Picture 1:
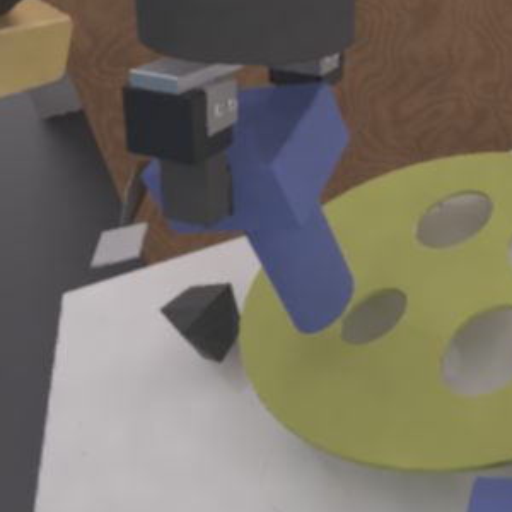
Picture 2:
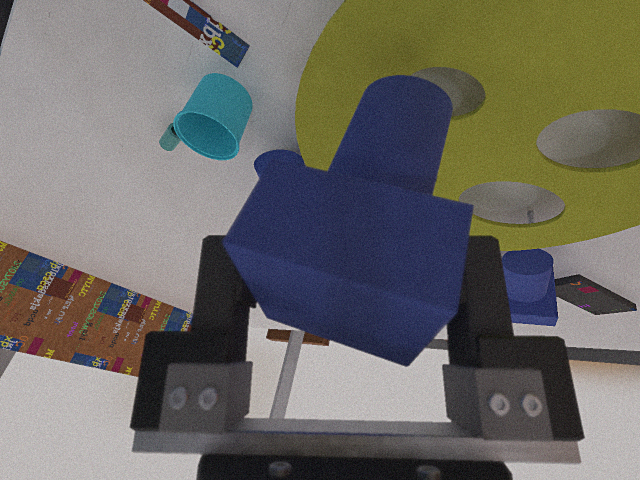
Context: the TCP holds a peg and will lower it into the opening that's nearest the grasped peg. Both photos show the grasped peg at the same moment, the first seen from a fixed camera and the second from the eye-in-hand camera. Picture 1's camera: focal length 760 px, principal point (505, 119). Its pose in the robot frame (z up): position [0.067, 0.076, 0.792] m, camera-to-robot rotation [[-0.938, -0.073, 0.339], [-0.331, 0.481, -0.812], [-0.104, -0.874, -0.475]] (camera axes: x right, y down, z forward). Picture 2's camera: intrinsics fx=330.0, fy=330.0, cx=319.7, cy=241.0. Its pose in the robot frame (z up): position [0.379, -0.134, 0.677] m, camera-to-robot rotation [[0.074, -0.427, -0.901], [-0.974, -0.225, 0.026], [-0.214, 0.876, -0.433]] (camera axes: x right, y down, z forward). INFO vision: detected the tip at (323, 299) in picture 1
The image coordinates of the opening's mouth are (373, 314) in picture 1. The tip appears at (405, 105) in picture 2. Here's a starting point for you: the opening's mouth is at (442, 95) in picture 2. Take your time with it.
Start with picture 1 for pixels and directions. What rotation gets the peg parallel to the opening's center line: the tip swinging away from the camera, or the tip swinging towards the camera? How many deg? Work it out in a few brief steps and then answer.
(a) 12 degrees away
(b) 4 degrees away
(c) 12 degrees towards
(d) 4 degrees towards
If it were straight, the peg would be seen about 52° from end-on
It's seen about 48° from end-on
Its tail end leans 52 - 48 = 4° towards the camera, so its tip points away from the camera
=> d
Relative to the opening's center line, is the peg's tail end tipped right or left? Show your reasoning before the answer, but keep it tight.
Tip at (323, 299)
50 mm back along its center line: (287, 225)
If it were straight, that would be at (300, 216)
The difference has a component of 14.7 px left
At about 2.29 px/mm, that's 14.7 / 2.29 = 6.4 mm
Its tail end leans asin(6.4 / 50) = 7° that way, so its tip points right
=> left
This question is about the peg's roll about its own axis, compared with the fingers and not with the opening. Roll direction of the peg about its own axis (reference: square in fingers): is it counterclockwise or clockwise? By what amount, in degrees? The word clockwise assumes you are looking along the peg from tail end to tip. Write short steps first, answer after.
Across its tip, its midline runs from (297, 299) to (351, 299)
Square in the fingers, that would run from (297, 298) to (350, 299)
So it's rolled about 1° counterclockwise
=> counterclockwise, 1 degree
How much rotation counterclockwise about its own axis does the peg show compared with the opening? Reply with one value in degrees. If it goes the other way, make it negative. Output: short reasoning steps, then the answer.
Across its tip, its midline runs from (297, 299) to (351, 299)
Matched to the opening, that would run from (300, 293) to (347, 305)
So it's rolled about 14° counterclockwise
=> 14
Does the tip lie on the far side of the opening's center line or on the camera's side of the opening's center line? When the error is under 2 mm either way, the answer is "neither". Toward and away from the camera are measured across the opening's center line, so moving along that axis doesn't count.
camera's side
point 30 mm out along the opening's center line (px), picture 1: (362, 270)
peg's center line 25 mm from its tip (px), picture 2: (393, 142)
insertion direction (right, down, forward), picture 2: [0.21, -0.88, 0.43]
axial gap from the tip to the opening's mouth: 26.6 mm
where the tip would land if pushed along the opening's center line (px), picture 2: (411, 68)
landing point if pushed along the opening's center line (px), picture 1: (335, 339)
